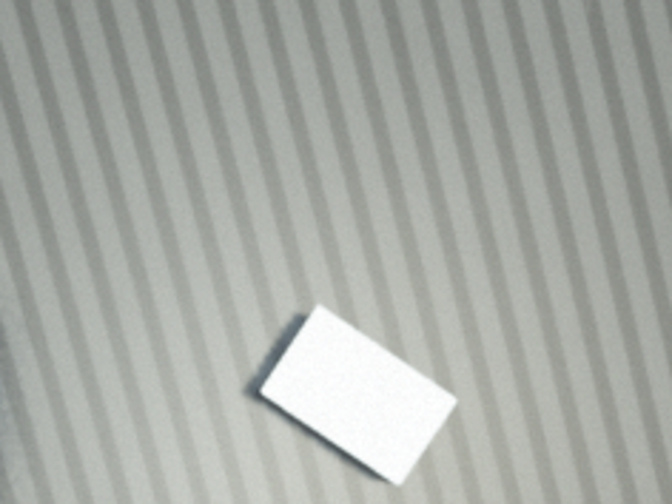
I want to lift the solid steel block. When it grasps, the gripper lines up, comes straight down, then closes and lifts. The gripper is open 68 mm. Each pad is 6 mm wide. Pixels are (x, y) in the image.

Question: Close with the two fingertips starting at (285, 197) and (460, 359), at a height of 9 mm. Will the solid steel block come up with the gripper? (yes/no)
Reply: no
